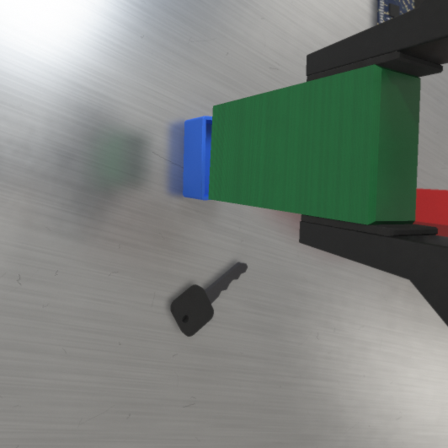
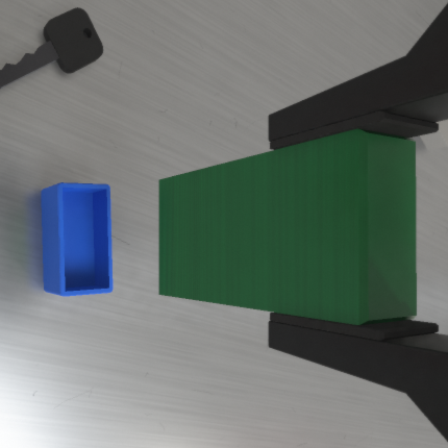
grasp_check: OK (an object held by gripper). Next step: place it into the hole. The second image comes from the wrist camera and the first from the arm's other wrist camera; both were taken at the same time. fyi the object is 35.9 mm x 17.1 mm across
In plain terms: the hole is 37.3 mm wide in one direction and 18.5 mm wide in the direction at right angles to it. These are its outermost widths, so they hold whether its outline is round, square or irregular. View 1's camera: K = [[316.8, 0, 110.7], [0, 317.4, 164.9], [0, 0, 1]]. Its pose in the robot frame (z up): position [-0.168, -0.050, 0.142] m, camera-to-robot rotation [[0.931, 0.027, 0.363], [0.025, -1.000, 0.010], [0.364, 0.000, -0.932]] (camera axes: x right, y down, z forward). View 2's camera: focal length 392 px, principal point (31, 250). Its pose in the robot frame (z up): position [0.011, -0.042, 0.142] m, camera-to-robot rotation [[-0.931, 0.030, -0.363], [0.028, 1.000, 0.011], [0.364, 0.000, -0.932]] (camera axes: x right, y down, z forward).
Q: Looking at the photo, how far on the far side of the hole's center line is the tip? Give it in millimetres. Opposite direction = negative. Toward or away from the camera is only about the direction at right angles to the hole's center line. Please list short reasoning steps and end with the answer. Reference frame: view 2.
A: View 2: tip at (178, 237), hole at (86, 239)
View 1: tip at (226, 154), hole at (220, 158)
Let g be the gap along the axis, d the offset away from view 2's camera, and s the offset downward in view 2
s ≈ 1.0 mm
In view 2 it looks 29.4 mm out along the axis: 0.49 g + 0.87 d - 0.01 s = 29.4
In view 1 it looks 2.3 mm out along the axis: 0.65 g - 0.76 d + 0.03 s = 2.3
Solving: g = 25.9 mm, d = 19.2 mm
Answer: +19.2
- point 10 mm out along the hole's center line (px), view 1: (235, 158)
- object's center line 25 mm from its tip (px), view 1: (280, 151)
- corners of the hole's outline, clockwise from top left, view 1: (206, 119), (236, 122), (234, 196), (204, 196)
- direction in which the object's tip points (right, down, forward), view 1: [-0.36, 0.00, 0.93]
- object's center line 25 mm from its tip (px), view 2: (246, 234)
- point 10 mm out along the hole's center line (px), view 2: (100, 238)
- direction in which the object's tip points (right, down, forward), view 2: [-0.36, 0.00, 0.93]
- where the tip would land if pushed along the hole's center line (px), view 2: (130, 239)
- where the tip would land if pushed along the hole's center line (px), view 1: (188, 155)
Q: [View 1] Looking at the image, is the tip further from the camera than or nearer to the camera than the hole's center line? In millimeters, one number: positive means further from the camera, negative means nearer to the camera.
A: -19.0
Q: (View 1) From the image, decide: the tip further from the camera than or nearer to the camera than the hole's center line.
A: nearer
